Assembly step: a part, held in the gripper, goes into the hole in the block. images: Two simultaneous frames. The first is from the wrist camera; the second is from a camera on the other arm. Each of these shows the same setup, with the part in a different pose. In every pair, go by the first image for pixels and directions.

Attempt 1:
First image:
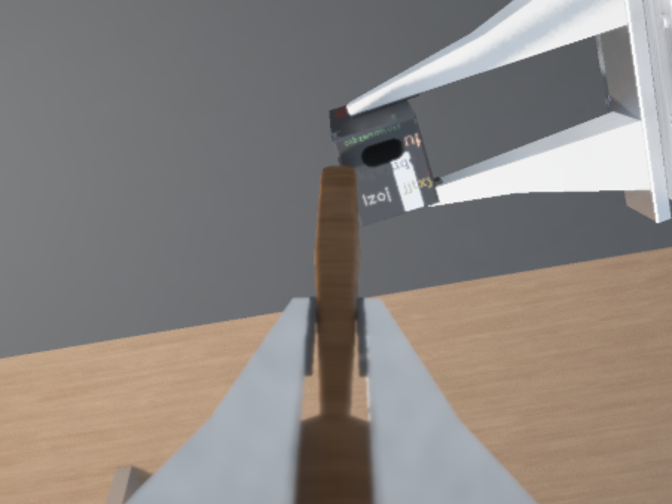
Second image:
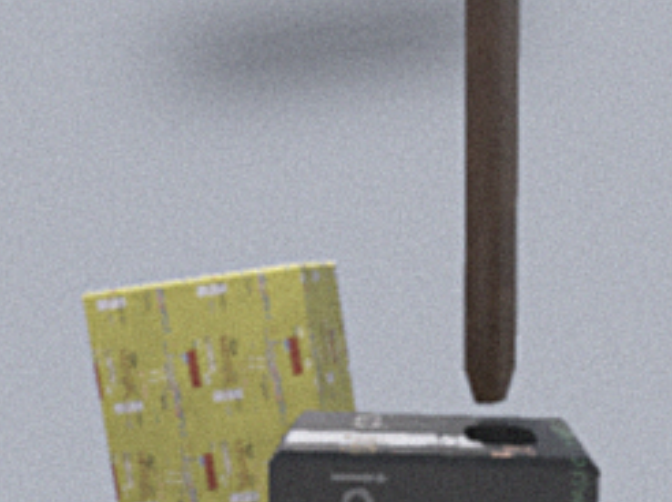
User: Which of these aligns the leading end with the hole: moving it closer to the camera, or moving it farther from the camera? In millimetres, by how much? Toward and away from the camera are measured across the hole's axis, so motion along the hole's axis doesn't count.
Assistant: closer, 1.7 mm

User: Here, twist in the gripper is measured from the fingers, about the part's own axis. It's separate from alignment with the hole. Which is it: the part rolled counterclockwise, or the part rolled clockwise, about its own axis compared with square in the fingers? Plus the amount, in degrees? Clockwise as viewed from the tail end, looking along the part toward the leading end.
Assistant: 0 degrees

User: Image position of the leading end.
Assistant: (338, 169)

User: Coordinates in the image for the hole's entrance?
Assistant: (383, 153)

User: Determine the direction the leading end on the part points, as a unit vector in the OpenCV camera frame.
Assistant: [0.00, -0.43, 0.90]

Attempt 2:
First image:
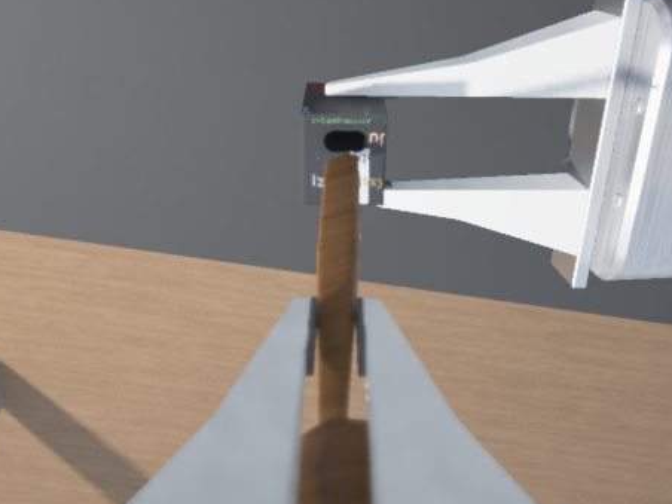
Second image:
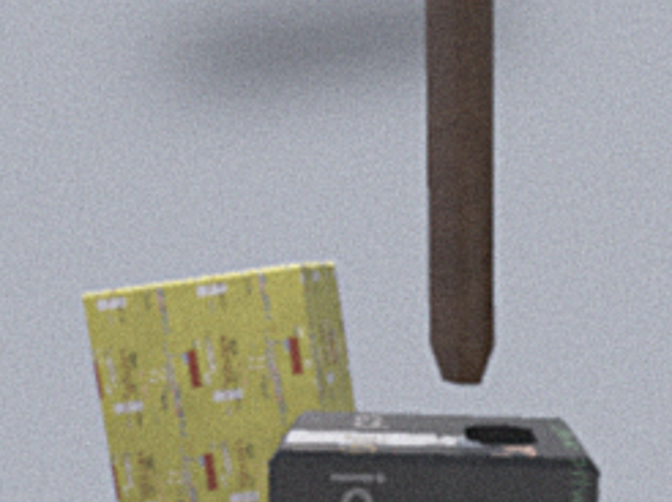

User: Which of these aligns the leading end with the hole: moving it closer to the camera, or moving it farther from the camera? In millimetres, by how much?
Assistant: closer, 4.1 mm

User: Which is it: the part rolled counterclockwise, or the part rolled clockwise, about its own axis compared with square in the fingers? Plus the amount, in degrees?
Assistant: counterclockwise, 21 degrees

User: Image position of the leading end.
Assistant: (342, 158)

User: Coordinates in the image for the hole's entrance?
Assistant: (345, 141)

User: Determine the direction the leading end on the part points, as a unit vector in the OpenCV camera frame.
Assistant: [0.02, -0.46, 0.89]

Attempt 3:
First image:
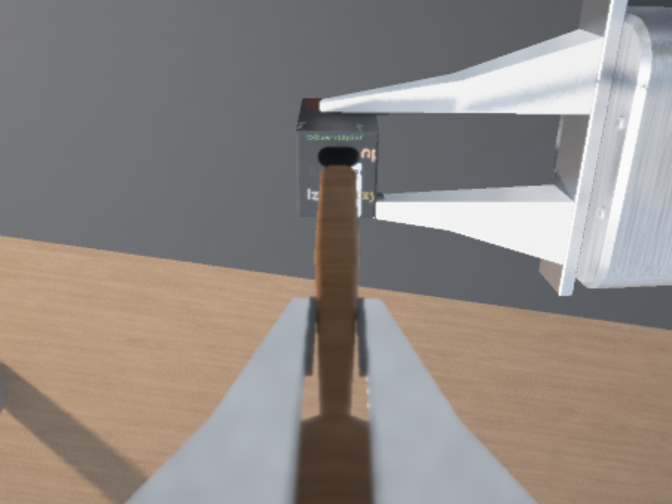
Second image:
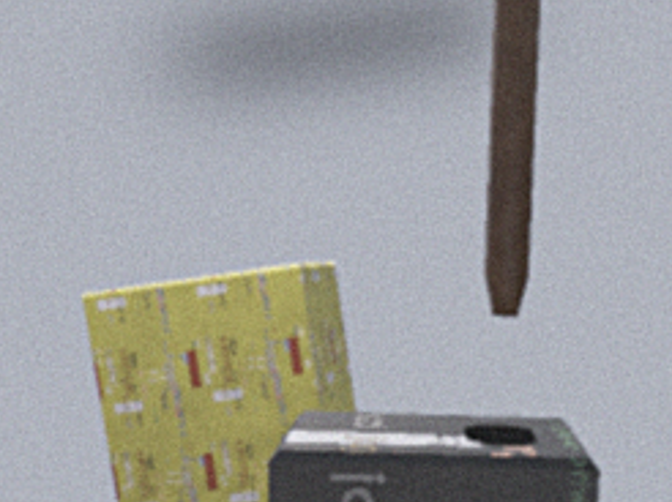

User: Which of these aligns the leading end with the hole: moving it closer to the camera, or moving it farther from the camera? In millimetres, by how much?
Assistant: 0.0 mm

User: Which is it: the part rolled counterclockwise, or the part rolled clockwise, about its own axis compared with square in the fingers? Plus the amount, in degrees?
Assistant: 0 degrees

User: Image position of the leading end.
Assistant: (338, 169)

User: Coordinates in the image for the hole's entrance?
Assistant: (338, 157)

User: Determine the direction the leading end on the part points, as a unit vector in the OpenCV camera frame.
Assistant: [0.00, -0.43, 0.90]
